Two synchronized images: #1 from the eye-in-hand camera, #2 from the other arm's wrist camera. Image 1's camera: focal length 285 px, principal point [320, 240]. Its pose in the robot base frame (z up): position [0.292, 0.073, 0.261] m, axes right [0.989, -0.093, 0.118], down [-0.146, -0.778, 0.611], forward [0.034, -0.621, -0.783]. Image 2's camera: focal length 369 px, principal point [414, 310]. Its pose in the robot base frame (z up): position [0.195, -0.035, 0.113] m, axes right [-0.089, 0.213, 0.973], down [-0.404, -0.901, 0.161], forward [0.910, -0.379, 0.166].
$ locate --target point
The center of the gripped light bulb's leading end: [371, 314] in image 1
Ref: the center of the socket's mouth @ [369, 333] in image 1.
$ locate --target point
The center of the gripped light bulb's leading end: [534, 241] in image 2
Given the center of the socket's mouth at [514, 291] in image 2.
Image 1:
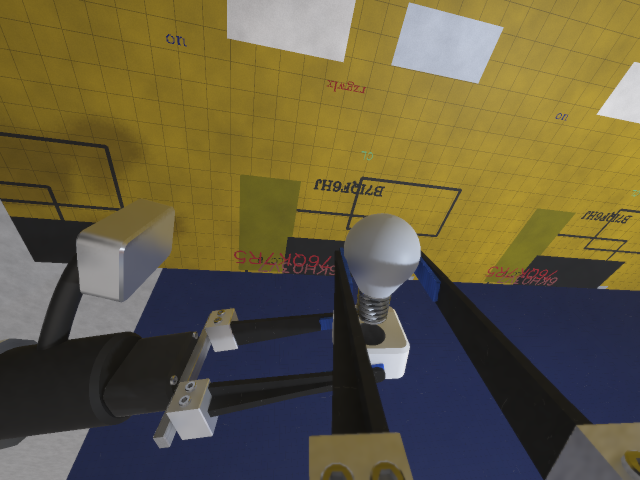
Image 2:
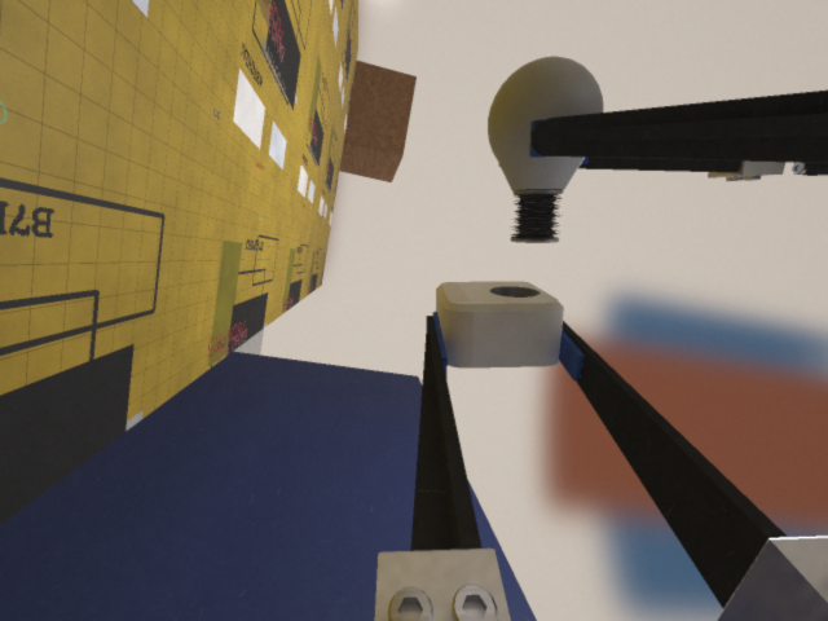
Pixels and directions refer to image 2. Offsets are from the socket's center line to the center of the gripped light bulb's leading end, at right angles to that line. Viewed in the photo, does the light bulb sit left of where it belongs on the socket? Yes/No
No

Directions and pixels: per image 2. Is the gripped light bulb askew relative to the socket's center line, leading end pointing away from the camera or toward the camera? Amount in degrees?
1 degree toward

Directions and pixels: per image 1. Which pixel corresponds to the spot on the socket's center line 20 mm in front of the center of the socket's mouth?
[373, 305]

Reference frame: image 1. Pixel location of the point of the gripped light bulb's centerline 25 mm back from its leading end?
[377, 274]

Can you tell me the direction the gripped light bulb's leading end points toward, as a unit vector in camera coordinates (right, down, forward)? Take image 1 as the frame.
[-0.05, 0.90, 0.43]

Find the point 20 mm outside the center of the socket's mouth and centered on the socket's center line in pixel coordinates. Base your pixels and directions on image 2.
[518, 236]

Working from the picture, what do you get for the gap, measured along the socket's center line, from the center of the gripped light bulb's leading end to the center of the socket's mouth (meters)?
0.0183

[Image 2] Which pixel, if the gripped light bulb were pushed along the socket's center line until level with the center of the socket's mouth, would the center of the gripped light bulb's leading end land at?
[530, 292]

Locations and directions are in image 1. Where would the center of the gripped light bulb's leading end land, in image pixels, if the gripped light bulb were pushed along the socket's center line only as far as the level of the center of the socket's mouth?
[367, 340]
